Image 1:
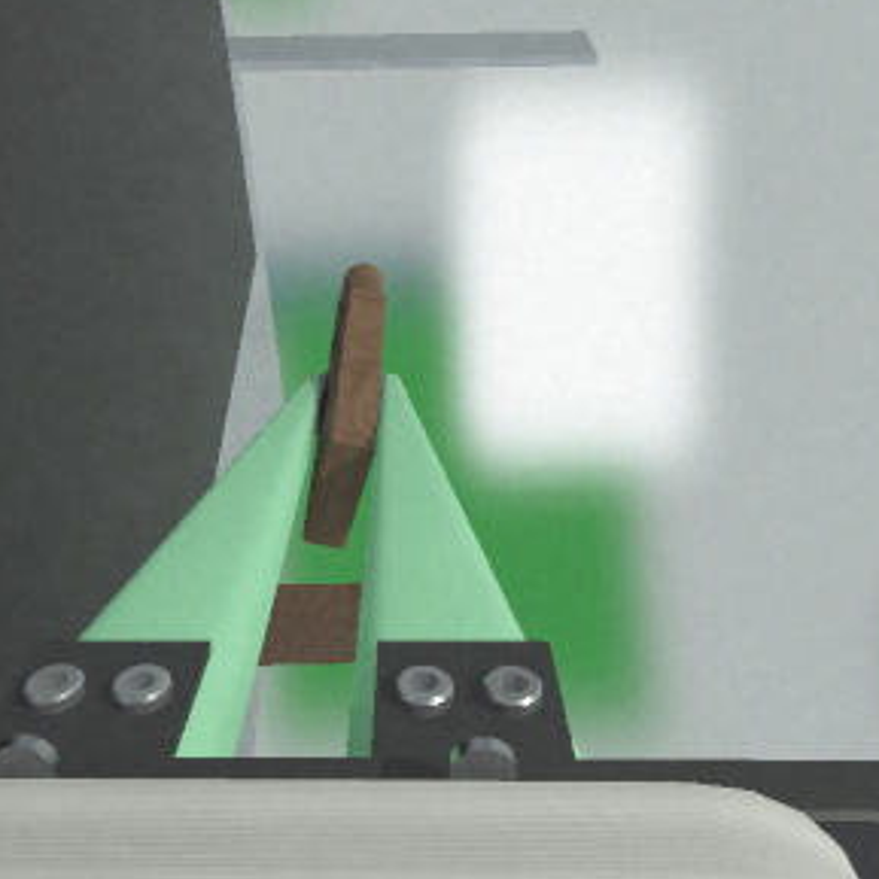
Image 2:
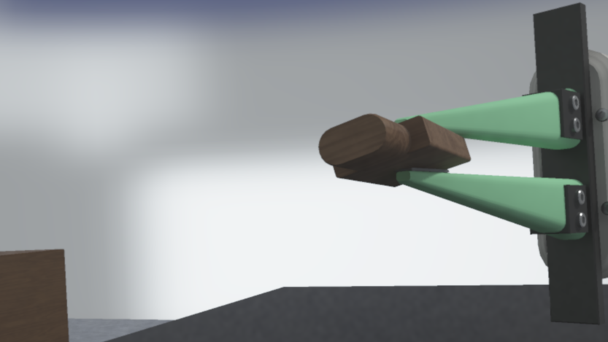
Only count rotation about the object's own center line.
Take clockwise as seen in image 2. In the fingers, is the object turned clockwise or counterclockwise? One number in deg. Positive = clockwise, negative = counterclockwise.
-15
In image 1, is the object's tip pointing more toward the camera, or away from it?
away
